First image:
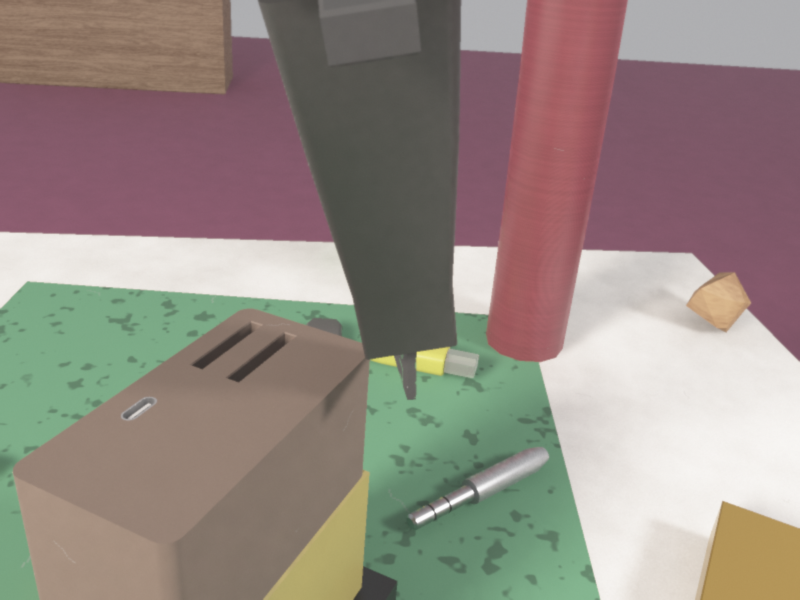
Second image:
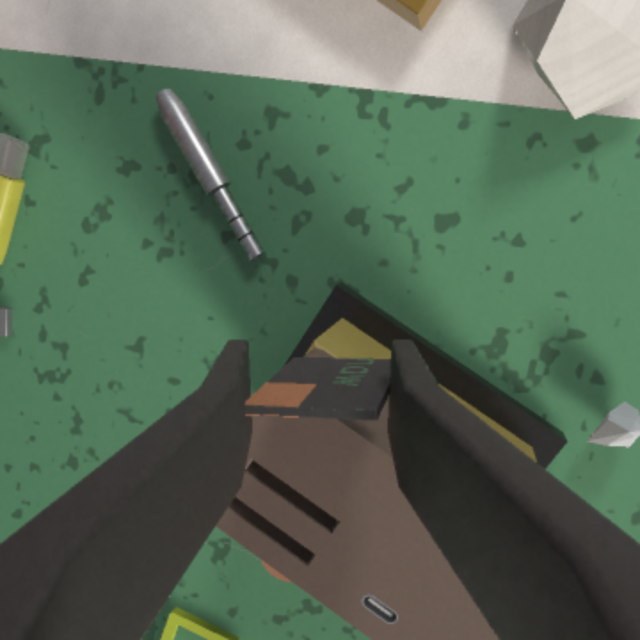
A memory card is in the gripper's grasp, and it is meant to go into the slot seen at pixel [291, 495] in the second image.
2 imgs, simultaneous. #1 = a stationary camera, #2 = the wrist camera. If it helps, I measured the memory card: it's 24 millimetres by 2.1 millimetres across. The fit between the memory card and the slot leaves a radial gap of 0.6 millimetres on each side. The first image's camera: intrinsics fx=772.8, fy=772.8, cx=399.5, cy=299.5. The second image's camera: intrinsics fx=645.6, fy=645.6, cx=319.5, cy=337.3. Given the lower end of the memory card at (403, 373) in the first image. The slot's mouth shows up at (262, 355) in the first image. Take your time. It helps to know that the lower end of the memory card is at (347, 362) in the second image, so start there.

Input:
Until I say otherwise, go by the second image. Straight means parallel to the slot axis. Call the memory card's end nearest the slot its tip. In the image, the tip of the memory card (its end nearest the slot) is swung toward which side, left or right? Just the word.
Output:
right

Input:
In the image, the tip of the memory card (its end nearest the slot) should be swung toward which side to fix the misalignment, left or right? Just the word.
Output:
left

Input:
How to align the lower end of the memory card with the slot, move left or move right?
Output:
Left

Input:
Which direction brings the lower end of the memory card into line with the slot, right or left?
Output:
Left

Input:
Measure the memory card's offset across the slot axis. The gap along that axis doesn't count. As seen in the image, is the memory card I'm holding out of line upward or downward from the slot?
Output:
upward

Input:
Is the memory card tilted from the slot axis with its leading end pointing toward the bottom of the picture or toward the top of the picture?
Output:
Up

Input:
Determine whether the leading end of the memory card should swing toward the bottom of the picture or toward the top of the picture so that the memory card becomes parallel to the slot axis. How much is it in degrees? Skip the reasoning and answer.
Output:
Down, 4 degrees

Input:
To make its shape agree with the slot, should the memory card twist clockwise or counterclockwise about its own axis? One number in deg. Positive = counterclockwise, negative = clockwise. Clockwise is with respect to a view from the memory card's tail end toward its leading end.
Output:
-35

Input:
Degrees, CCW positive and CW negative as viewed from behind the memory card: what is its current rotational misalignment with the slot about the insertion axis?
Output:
35°

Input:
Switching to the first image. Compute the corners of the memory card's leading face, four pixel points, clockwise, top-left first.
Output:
(391, 349), (399, 348), (416, 399), (407, 400)

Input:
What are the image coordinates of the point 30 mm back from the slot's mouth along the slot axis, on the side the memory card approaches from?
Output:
(261, 248)

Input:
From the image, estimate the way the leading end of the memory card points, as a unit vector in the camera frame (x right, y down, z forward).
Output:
[0.00, 0.90, 0.44]

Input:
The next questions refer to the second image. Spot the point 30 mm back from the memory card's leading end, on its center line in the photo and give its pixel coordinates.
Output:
(311, 408)

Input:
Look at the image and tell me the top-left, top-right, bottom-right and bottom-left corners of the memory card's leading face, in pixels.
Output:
(294, 356), (401, 359), (401, 368), (295, 365)

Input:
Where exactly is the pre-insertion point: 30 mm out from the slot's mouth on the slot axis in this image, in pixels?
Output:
(252, 558)

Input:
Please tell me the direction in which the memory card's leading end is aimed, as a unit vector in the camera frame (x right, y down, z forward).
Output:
[0.25, -0.23, 0.94]

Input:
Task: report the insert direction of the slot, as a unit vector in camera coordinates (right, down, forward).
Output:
[0.21, -0.17, 0.96]

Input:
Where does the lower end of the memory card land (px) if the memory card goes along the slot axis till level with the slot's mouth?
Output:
(349, 359)

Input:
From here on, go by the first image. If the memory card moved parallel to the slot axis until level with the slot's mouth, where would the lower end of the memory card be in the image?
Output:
(401, 385)

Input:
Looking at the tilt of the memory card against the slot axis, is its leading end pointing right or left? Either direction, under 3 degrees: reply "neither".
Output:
Right

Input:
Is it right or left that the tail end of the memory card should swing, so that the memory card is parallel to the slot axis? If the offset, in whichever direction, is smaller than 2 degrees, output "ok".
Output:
Right
